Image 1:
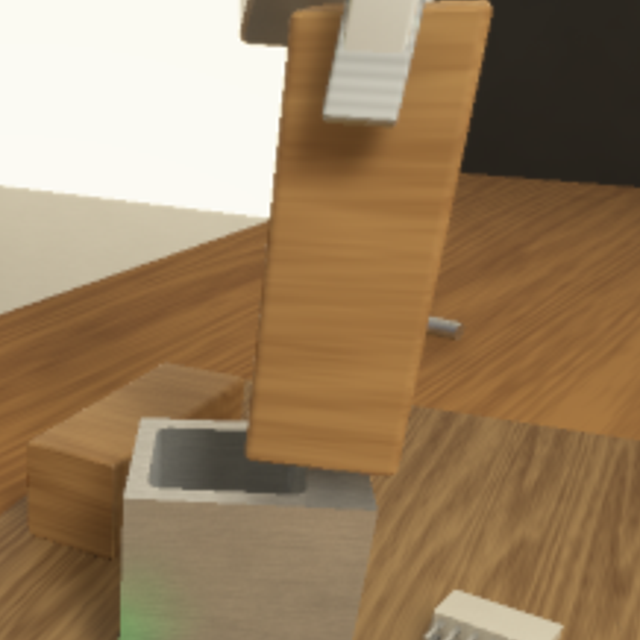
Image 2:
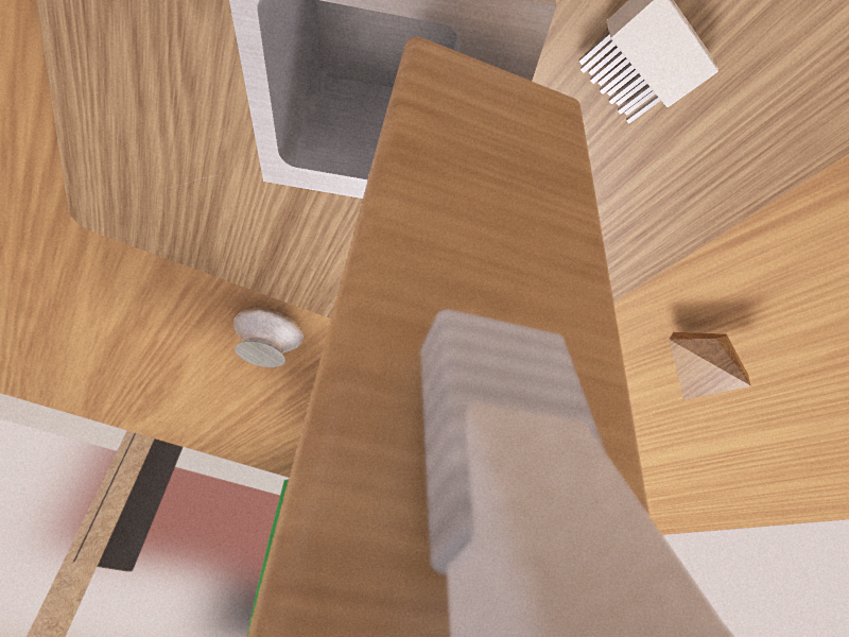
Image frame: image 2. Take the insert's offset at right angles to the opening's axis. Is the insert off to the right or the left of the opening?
It's off to the right.
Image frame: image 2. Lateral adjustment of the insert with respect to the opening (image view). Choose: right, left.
Left
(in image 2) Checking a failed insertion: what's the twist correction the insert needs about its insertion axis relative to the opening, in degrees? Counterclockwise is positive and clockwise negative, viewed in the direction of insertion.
10°
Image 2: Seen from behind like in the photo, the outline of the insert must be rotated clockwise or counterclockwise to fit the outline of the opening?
counterclockwise
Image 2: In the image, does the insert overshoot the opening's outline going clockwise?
Yes.
